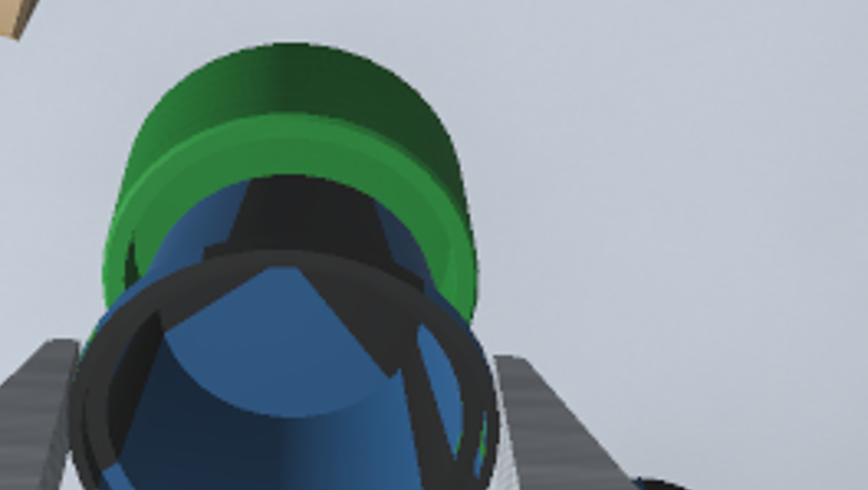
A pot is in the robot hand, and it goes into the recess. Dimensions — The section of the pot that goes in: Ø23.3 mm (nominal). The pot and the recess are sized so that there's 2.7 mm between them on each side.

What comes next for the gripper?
Move the pot 2.6 mm away from the camera. Then slide it straight in.
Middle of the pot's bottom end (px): [290, 303]
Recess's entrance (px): [290, 290]
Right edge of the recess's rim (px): [456, 296]
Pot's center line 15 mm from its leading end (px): [284, 409]
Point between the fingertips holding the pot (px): [285, 370]
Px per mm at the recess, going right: 11.6
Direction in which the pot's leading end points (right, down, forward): [0.02, -0.53, 0.85]
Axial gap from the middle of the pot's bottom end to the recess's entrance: 6.6 mm
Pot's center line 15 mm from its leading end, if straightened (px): [287, 410]
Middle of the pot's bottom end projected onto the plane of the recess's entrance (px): [292, 263]
